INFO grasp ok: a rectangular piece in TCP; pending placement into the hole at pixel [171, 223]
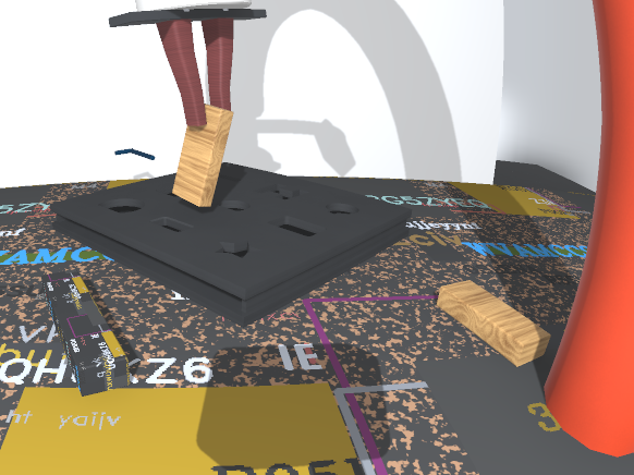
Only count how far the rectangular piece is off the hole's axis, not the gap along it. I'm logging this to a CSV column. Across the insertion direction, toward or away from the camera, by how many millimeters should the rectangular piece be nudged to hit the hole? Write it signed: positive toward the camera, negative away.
18.7
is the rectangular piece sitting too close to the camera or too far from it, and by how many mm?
too far from the camera, 18.7 mm
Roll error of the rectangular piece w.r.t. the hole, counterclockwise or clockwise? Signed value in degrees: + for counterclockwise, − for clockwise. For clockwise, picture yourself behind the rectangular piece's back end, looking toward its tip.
0
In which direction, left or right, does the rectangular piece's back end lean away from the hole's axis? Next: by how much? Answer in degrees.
Right, 15°
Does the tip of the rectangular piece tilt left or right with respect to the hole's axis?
Left
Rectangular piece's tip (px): (191, 199)
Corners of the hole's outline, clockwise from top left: (149, 221), (165, 216), (193, 226), (177, 231)
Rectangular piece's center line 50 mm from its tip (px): (208, 127)
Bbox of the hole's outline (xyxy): [149, 216, 193, 231]
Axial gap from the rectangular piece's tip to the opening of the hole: 10.7 mm
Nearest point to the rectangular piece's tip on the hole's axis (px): (170, 207)
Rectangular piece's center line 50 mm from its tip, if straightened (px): (188, 125)
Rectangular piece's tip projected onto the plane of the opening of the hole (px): (191, 214)
